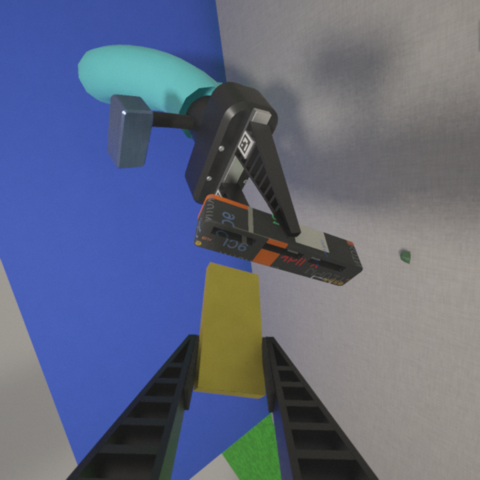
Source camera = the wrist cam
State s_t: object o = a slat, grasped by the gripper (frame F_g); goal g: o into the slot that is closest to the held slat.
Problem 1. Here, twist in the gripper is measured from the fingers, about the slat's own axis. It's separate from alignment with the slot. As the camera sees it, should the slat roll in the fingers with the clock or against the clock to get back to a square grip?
against the clock
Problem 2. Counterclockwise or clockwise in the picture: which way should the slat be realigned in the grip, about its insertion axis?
counterclockwise
